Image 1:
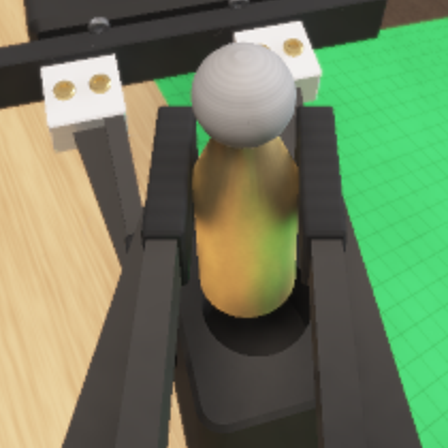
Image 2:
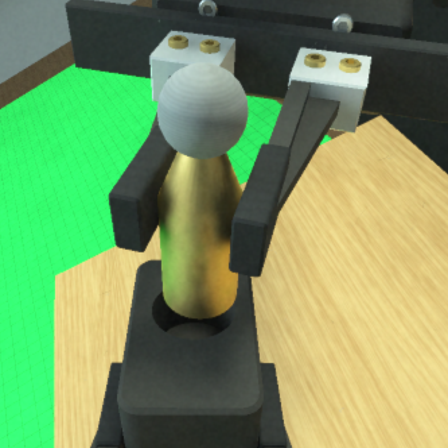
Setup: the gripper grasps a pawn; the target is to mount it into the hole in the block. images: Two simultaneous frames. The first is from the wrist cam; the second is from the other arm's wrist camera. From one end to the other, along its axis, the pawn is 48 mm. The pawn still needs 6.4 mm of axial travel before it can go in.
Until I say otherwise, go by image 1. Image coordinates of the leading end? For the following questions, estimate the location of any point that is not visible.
(247, 274)

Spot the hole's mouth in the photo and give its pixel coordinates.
(256, 300)

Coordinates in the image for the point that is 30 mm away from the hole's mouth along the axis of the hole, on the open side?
(263, 200)

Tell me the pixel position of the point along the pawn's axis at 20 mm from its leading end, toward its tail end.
(245, 196)

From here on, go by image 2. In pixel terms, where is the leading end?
(199, 291)

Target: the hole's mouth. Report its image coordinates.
(193, 308)

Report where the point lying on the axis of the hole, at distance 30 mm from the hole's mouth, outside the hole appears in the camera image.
(192, 191)

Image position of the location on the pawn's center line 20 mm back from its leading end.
(201, 218)

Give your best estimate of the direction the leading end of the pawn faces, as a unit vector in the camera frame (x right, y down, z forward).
[-0.02, 0.68, 0.73]

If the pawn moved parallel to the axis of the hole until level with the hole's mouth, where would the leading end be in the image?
(199, 313)

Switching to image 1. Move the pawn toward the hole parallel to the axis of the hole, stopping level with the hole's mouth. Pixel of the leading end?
(246, 293)

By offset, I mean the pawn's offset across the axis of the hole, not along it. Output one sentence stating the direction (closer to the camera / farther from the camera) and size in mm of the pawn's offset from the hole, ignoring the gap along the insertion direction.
The pawn is 1 mm farther from the camera.

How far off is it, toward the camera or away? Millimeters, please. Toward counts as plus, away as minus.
-1 mm

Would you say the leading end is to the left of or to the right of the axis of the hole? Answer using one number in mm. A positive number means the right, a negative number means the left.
-2

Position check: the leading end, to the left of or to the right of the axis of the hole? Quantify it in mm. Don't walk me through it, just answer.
2 mm left

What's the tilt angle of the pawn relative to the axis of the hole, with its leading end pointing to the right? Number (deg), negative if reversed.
+2

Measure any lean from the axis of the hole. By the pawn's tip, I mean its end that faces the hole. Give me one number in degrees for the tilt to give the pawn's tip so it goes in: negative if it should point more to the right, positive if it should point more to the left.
+2°

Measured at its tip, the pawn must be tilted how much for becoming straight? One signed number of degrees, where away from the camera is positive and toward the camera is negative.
+5°
